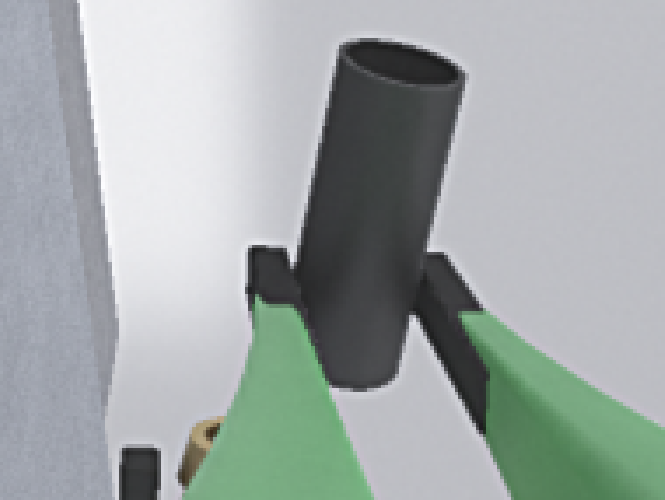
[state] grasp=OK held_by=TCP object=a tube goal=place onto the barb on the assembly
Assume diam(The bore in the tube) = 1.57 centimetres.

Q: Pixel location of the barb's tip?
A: (230, 434)

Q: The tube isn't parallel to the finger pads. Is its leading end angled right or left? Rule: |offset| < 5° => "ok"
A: Left

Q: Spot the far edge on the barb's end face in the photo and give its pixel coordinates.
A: (233, 416)

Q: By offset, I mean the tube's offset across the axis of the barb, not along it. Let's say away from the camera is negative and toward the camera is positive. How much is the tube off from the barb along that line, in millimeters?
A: -2.9 mm

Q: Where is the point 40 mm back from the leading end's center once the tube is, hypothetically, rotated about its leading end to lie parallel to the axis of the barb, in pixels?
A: (352, 86)

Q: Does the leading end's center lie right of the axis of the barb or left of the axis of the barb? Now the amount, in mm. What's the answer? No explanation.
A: Right, 15.2 mm

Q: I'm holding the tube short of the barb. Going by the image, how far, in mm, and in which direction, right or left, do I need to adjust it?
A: 15.2 mm, left

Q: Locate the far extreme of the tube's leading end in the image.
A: (339, 321)

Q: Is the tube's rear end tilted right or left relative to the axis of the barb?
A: Right

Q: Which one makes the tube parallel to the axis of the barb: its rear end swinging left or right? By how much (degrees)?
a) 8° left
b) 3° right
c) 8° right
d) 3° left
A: a

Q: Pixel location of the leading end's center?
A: (338, 354)

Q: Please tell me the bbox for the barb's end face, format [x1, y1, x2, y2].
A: [190, 416, 271, 454]

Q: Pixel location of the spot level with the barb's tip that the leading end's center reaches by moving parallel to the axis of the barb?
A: (334, 435)

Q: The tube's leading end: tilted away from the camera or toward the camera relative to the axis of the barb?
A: Away

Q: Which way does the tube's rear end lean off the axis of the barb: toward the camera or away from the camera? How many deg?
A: Toward, 10°

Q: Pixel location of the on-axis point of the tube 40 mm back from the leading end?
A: (393, 105)
